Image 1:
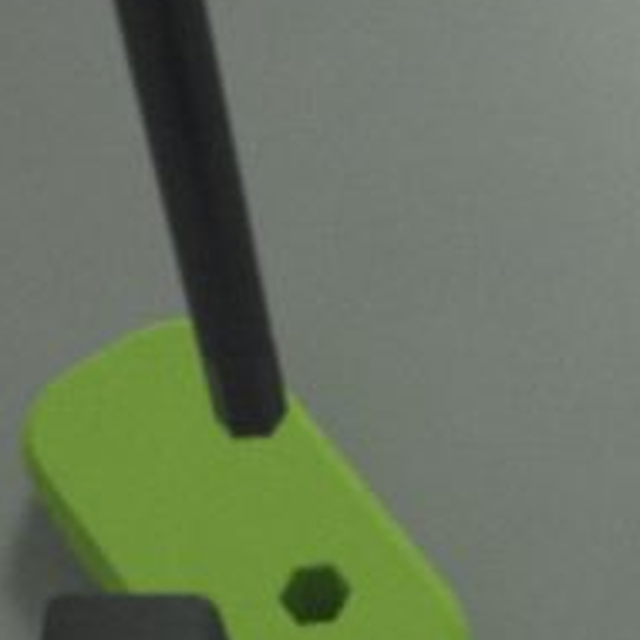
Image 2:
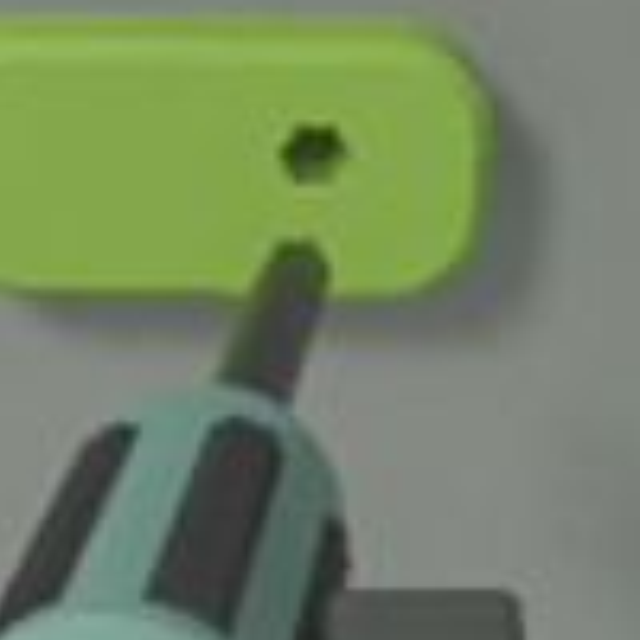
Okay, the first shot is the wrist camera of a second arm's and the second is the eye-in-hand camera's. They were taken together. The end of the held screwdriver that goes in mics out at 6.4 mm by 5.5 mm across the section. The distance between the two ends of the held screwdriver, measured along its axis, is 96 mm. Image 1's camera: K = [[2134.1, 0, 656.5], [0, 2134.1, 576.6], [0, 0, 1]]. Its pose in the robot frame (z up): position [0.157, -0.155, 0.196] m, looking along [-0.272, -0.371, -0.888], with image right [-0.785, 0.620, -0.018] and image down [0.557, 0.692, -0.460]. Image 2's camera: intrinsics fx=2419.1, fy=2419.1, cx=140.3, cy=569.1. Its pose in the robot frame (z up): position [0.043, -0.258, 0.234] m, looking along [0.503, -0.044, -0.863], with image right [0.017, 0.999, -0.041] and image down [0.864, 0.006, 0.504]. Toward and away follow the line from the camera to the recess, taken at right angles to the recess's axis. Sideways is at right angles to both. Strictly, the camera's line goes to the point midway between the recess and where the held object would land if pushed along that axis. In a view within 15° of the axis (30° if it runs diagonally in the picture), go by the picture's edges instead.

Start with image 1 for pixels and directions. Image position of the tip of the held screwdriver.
[252, 417]
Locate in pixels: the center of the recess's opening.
[314, 594]
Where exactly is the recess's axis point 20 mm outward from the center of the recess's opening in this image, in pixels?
[278, 494]
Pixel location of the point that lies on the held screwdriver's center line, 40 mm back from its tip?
[170, 47]
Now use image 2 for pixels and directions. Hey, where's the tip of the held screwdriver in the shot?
[296, 269]
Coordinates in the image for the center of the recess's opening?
[315, 158]
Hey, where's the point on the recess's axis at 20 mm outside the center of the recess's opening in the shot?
[320, 237]
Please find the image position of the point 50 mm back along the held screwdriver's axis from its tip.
[222, 474]
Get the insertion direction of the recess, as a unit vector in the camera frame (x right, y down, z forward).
[0.04, -0.50, 0.86]
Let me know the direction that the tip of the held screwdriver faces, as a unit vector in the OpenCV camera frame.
[0.16, -0.39, 0.91]
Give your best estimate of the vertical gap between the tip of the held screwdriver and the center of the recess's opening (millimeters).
29 mm
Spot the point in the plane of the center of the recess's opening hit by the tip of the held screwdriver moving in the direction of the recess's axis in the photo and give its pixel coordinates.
[292, 150]
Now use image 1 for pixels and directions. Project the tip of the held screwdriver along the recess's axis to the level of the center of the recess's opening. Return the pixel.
[307, 573]
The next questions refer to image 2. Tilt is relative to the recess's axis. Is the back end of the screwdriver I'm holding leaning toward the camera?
Yes.
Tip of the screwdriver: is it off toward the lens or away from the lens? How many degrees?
Away from the lens, 7°
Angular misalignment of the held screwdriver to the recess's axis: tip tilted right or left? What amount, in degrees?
Right, 6°
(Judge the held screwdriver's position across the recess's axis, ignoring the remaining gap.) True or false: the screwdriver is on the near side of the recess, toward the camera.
True
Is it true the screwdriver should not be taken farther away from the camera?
No
